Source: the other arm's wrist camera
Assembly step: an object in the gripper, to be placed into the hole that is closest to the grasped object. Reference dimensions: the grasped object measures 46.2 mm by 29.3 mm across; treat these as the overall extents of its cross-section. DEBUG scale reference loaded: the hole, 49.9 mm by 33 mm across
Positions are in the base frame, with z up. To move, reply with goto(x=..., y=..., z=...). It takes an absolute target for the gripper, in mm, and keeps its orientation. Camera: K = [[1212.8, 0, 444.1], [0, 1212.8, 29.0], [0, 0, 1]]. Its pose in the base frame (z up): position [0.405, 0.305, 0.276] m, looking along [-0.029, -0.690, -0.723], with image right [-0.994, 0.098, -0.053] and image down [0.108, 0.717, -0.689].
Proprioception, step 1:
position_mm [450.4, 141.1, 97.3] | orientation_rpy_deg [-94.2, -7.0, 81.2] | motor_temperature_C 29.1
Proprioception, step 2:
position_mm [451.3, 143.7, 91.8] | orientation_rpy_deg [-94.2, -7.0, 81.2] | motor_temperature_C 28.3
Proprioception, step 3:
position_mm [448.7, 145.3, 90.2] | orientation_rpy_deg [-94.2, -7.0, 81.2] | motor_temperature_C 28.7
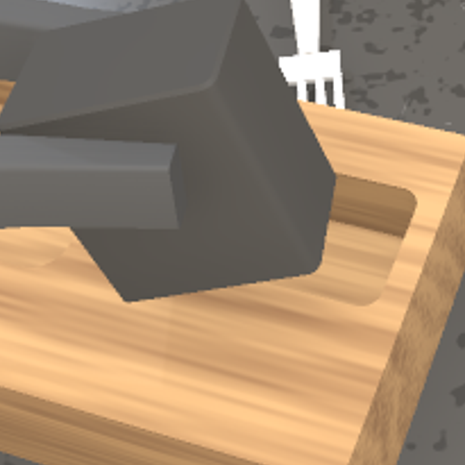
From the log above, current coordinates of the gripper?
[448.7, 145.3, 90.2]
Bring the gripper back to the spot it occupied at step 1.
goto(x=450.4, y=141.1, z=97.3)
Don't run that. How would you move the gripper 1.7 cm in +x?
goto(x=465.7, y=145.3, z=90.2)
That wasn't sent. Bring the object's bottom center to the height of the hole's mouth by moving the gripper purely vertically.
goto(x=448.7, y=145.3, z=76.3)
